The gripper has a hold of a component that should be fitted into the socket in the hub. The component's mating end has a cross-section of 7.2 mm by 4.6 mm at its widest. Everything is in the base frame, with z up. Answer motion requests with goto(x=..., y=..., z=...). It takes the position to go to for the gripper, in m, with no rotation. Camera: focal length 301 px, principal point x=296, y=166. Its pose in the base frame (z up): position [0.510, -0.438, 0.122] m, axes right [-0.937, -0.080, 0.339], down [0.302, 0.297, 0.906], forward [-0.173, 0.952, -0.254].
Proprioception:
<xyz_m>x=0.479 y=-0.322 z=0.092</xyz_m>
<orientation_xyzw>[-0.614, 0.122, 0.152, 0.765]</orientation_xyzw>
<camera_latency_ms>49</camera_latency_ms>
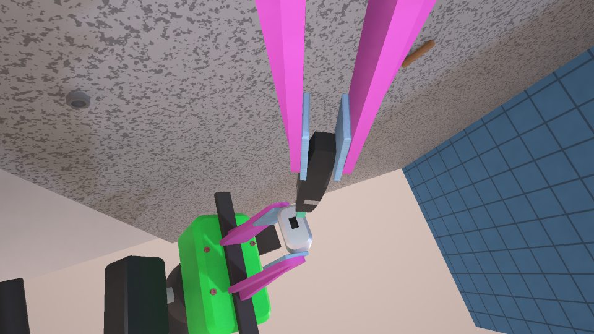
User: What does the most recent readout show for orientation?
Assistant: [-0.614, 0.122, 0.152, 0.765]
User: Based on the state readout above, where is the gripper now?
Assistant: x=0.479 y=-0.322 z=0.092
